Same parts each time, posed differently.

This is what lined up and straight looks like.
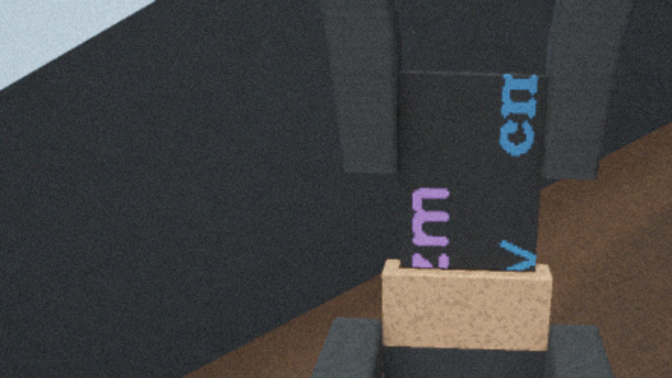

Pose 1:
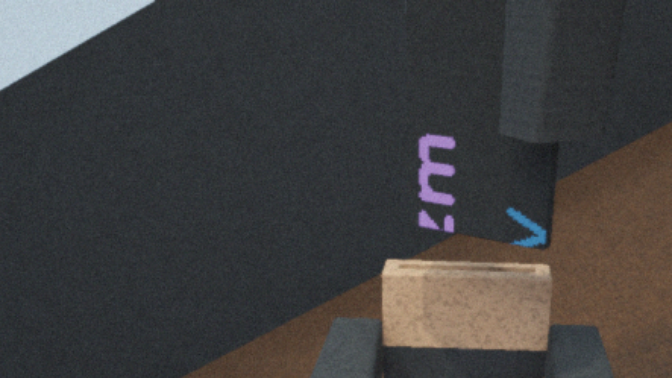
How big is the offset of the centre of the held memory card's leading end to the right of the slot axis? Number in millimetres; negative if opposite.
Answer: 1.3

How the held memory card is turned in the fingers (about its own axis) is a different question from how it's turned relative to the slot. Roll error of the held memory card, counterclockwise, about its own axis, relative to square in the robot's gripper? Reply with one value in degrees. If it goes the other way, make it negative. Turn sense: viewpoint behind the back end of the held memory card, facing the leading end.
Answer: 30

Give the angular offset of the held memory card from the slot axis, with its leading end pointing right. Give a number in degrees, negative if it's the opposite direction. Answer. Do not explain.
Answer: 0

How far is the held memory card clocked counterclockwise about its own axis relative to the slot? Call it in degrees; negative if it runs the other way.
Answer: -30
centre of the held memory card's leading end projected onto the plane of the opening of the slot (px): (473, 304)

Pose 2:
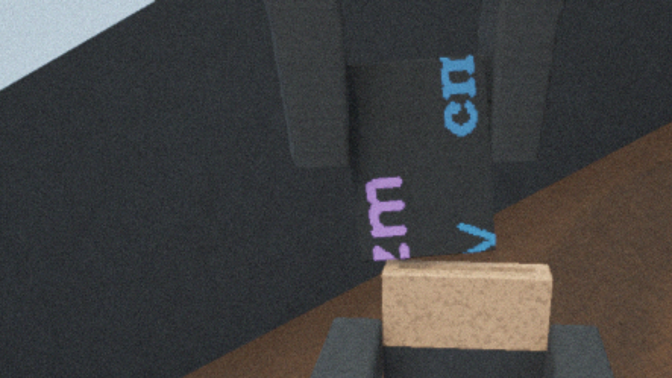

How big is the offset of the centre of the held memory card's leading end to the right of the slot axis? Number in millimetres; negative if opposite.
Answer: -7.0

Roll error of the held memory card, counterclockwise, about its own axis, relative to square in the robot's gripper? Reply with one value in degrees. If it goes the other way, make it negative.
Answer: -11

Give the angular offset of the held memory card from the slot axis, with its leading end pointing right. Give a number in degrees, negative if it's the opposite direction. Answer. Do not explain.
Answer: 6

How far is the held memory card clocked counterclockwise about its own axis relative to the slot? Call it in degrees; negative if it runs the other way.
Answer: 5
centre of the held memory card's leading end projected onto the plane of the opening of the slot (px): (428, 264)

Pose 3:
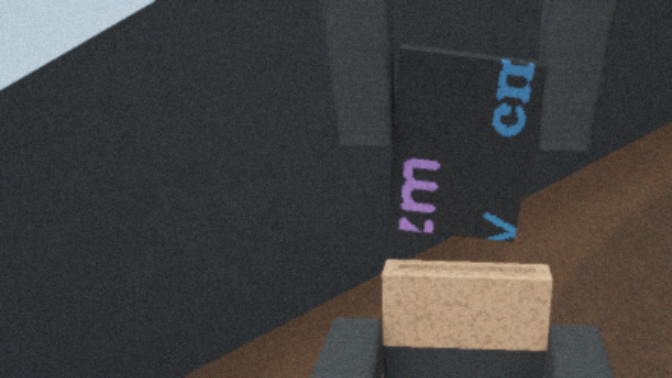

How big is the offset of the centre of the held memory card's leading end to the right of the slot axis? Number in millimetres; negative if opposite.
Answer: -3.2

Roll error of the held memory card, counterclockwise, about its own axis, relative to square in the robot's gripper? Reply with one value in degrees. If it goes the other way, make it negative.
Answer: -1

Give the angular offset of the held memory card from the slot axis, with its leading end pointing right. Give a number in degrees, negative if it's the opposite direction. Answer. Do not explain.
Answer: -6

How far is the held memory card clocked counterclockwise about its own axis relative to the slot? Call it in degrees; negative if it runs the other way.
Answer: 2
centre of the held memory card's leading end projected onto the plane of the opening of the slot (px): (450, 250)

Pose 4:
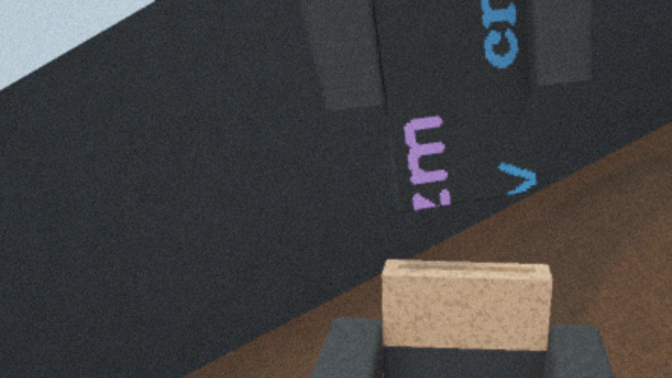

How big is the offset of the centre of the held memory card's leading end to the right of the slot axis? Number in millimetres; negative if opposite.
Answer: -0.2

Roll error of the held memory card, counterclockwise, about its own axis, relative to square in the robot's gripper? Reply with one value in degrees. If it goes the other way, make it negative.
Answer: 8

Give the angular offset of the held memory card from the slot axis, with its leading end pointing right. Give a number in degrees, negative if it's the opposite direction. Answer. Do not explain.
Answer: 7

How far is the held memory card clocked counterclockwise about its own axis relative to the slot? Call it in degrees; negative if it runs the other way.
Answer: 19
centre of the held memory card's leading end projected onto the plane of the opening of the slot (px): (465, 273)

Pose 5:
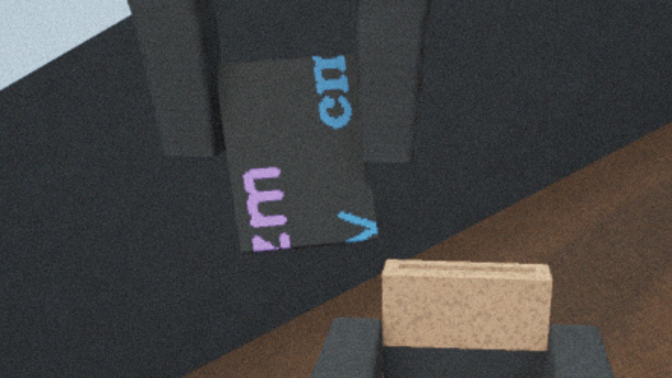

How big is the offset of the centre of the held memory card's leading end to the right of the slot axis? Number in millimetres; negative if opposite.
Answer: -27.8

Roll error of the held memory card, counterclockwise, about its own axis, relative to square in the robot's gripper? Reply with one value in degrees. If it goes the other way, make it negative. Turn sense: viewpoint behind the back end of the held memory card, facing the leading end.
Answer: 9

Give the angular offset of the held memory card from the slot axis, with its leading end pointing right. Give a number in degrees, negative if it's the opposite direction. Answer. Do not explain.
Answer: 6

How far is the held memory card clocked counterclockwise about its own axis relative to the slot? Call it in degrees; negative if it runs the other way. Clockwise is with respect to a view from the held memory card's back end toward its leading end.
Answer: 11
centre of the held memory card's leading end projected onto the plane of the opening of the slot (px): (311, 263)

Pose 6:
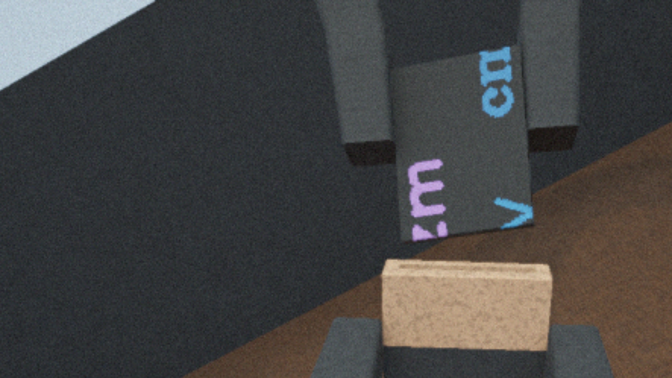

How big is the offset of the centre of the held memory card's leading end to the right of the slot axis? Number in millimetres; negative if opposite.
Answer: -0.2

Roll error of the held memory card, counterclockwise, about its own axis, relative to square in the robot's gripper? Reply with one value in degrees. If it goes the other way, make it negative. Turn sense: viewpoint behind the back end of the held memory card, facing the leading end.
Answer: -12

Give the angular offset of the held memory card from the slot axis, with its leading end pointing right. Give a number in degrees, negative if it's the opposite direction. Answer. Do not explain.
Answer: 6

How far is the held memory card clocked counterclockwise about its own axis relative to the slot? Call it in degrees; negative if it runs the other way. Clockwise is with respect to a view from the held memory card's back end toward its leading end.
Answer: -12
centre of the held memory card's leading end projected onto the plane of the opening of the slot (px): (466, 264)

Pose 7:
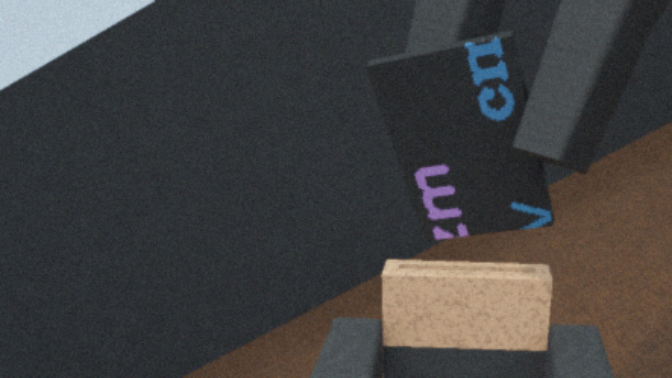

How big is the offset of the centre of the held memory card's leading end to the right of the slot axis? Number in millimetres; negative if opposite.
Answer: 3.5

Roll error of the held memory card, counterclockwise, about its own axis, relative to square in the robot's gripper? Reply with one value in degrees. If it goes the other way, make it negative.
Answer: 25

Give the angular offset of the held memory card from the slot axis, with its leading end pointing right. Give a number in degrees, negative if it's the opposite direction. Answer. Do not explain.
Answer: 16

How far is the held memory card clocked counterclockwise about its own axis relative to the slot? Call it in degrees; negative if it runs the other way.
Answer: -15
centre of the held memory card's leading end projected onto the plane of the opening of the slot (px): (486, 264)
